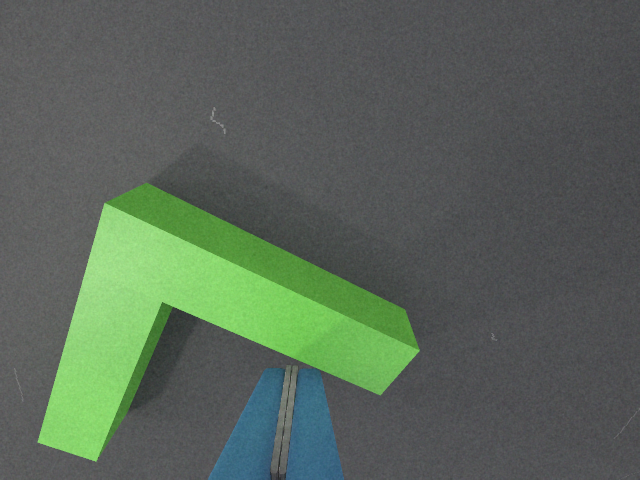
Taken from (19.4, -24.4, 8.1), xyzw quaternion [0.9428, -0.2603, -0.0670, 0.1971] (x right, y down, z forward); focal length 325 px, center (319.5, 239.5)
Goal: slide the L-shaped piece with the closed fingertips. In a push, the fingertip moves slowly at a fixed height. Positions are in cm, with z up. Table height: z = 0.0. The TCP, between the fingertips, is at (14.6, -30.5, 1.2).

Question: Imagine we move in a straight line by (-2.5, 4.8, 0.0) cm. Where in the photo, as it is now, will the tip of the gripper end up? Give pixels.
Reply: (113, 300)

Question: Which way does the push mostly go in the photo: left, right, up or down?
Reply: left

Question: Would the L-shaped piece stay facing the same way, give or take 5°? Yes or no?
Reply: Yes
